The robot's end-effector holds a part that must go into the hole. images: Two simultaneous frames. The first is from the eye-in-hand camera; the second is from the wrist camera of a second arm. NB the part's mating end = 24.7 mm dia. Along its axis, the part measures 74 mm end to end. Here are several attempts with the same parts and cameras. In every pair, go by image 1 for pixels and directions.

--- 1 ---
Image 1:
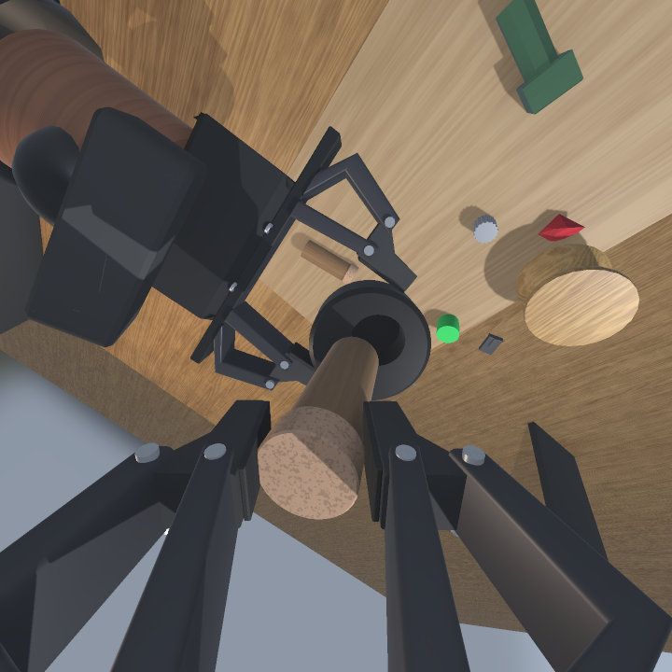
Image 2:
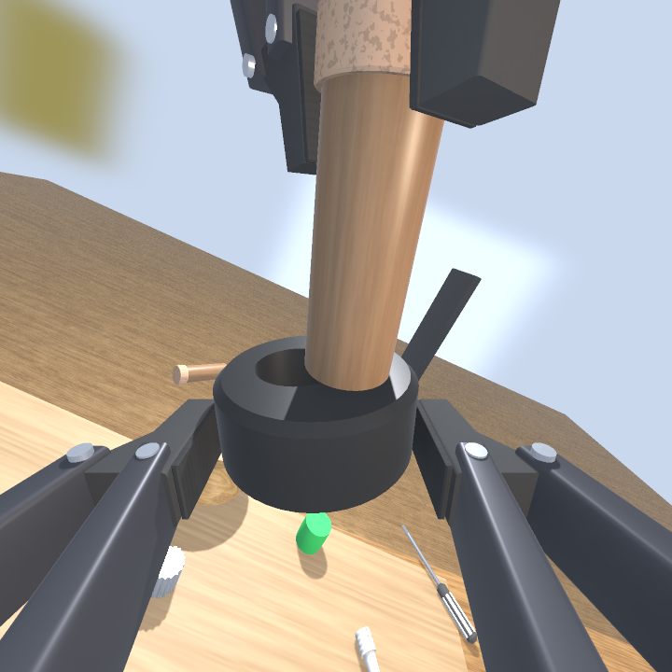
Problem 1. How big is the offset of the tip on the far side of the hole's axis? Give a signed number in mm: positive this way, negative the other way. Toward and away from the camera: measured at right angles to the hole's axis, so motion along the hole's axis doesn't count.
8
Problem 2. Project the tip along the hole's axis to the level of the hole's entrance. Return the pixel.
[352, 358]

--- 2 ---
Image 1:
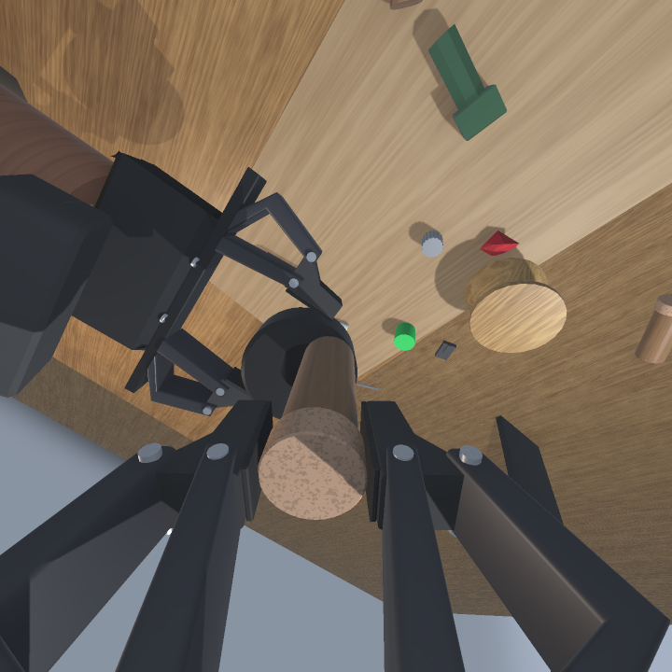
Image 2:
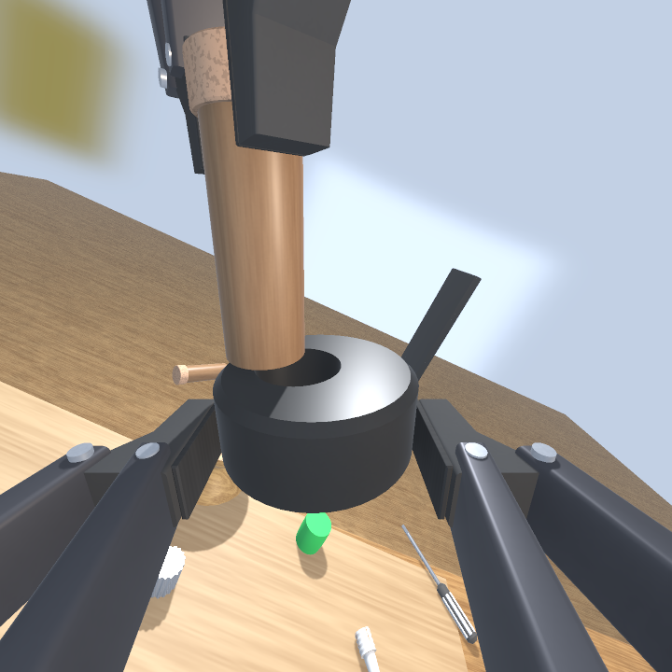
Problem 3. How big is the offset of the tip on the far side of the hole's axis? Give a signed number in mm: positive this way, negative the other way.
-7
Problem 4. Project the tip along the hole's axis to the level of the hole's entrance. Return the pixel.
[328, 358]

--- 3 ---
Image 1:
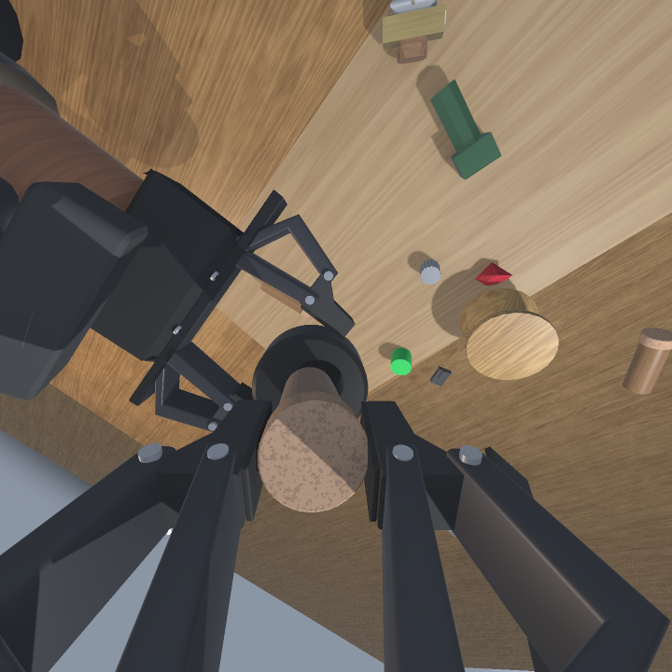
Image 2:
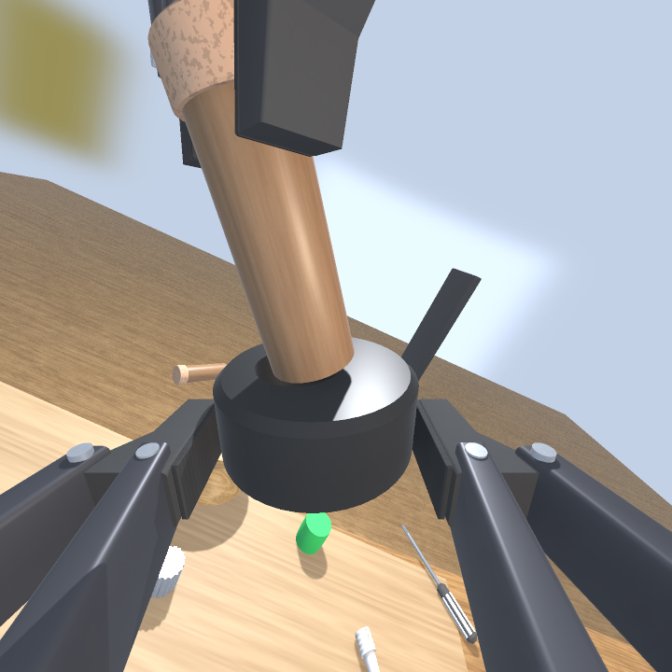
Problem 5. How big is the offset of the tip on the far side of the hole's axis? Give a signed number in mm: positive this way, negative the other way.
3
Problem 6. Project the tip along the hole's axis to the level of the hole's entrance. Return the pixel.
[309, 389]

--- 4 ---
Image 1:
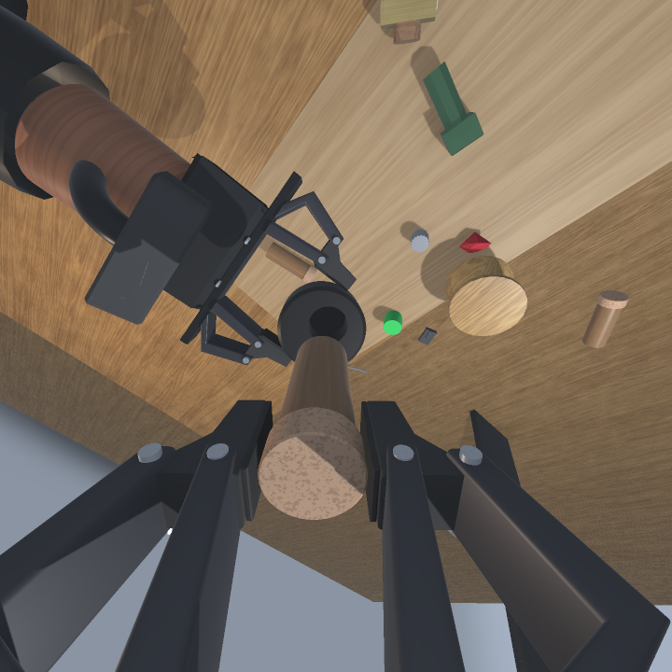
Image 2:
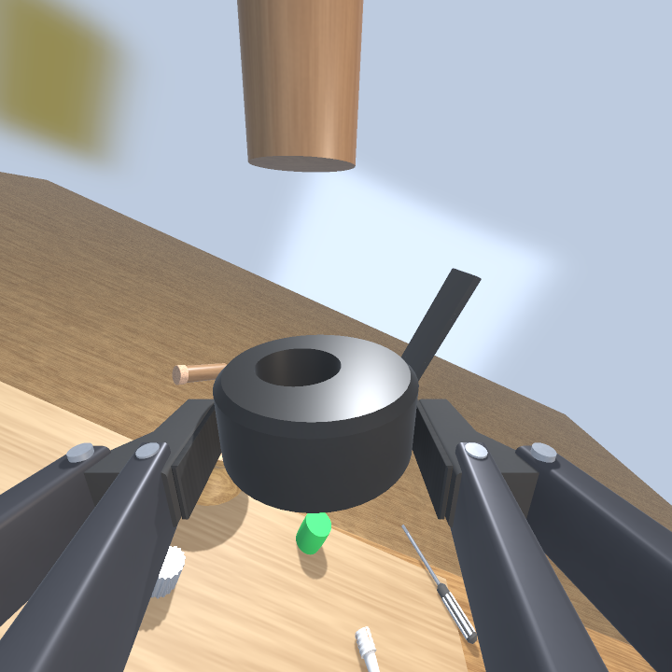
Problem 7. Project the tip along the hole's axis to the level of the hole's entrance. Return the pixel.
[320, 326]

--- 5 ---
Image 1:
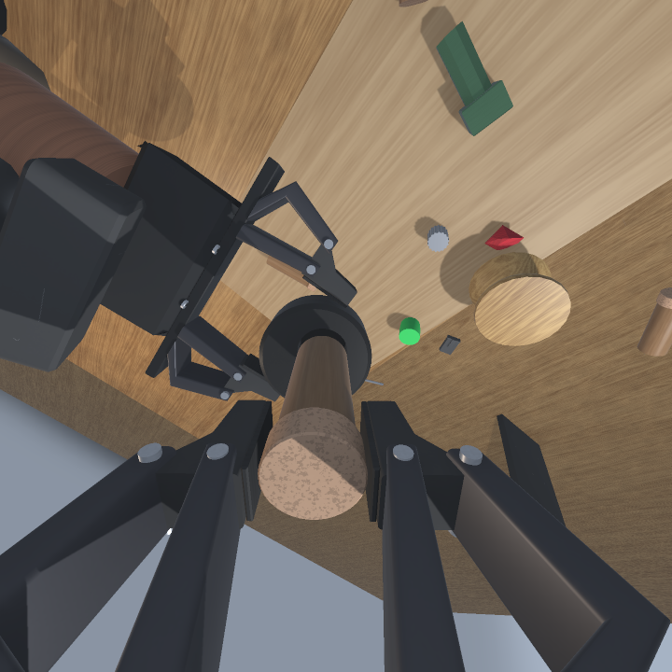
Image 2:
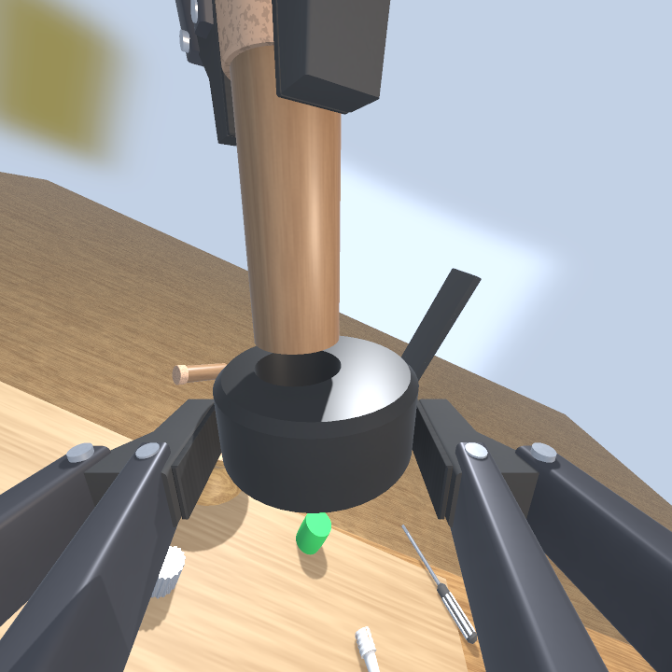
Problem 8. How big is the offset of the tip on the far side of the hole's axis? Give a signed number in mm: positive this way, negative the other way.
0
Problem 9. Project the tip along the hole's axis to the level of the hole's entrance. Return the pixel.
[322, 352]

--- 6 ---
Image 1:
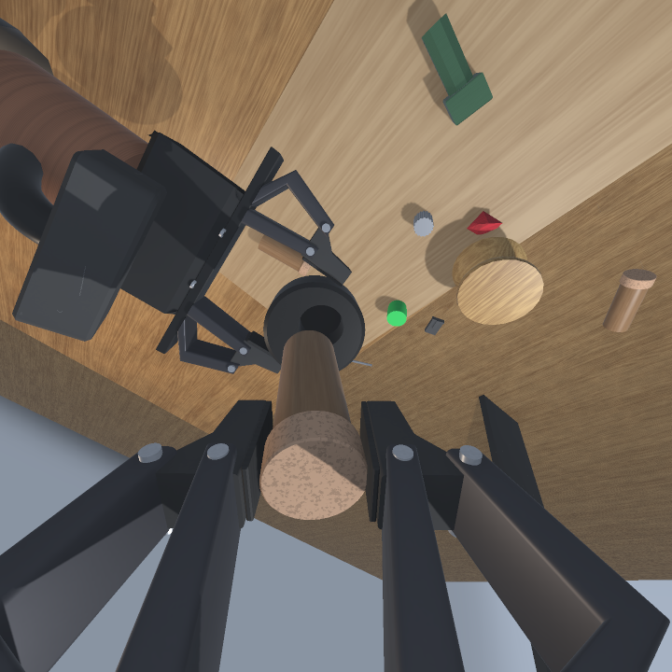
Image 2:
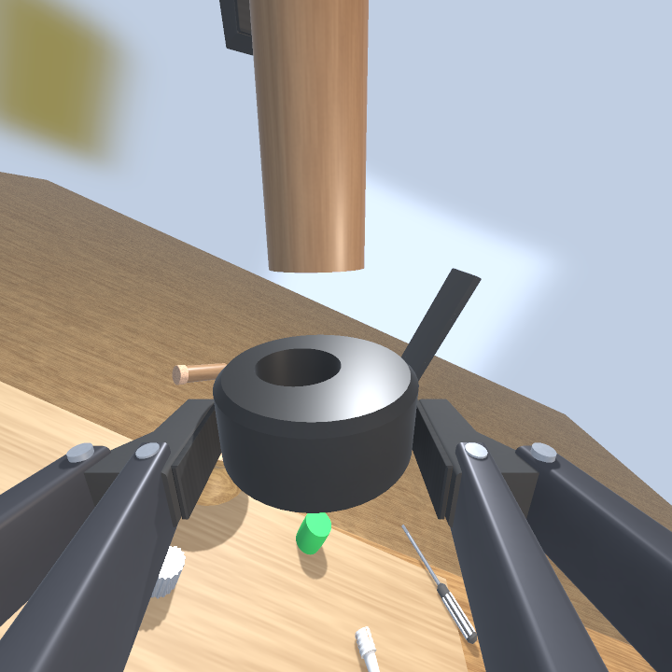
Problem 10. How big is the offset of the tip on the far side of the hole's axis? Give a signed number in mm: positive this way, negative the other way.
3
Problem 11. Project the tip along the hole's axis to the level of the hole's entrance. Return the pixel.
[310, 332]
